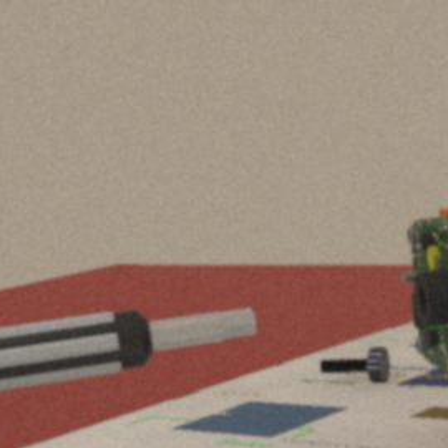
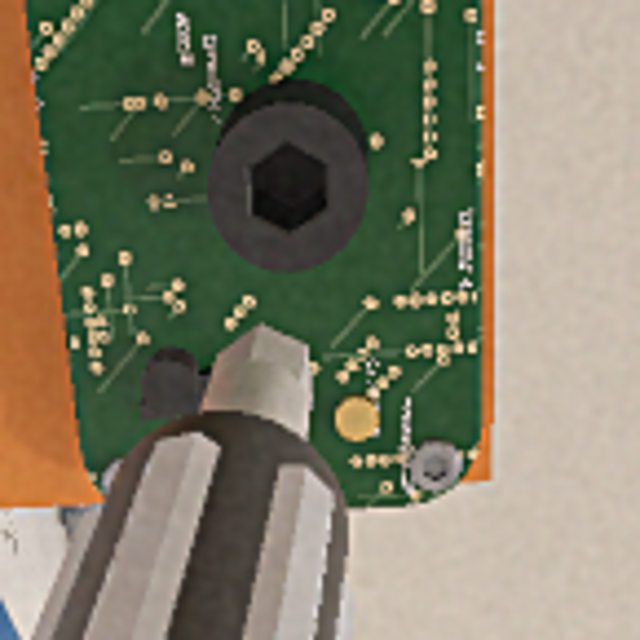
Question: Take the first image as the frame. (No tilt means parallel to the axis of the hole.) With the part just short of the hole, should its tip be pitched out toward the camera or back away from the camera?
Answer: Back away from the camera
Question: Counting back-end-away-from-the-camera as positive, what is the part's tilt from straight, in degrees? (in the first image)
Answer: 2 degrees
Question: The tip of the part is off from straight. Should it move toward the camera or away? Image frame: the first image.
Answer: away
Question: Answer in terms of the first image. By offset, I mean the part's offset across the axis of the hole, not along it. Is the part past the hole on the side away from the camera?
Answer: No
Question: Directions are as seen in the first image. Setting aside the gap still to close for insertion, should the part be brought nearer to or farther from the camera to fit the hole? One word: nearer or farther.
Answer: farther
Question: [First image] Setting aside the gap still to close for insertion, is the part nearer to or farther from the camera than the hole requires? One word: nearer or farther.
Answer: nearer
